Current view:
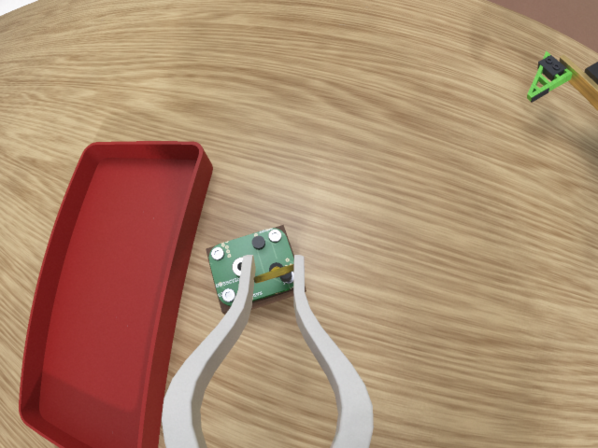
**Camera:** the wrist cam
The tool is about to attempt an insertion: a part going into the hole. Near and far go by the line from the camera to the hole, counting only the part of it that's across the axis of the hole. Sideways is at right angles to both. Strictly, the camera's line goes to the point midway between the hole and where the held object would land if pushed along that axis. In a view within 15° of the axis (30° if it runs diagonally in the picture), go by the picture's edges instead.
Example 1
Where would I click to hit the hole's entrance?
(241, 266)

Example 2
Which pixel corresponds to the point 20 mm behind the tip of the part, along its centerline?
(273, 274)

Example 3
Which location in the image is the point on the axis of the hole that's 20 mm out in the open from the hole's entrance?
(233, 253)

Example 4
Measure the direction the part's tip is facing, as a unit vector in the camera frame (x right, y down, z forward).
[0.01, 0.07, 1.00]

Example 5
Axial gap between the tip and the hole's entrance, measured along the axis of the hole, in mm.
5.0 mm

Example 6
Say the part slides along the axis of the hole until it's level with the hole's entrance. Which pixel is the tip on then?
(277, 273)

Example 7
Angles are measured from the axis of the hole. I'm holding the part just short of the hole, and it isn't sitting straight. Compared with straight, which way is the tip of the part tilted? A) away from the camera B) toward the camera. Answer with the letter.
A

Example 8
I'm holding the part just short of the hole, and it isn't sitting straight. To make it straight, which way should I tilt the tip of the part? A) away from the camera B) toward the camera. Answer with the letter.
B

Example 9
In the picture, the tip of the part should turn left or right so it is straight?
left

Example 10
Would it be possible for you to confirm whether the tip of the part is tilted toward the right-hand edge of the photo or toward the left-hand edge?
It is tilted toward the right-hand edge.

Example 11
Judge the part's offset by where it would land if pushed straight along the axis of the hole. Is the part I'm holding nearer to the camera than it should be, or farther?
It's nearer than it should be.

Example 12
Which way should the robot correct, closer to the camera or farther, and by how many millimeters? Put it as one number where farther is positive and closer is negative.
+10.2 mm
